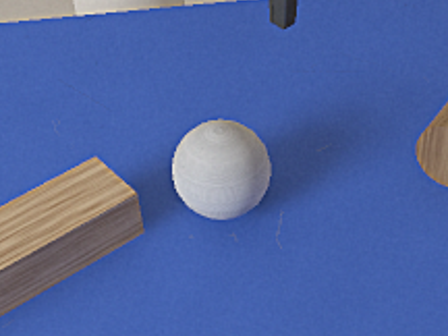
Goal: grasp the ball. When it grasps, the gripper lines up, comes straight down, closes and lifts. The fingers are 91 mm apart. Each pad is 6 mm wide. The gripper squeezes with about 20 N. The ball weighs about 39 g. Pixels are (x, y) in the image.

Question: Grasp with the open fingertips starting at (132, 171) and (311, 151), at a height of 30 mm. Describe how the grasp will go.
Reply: It's held firmly, and lifts cleanly.
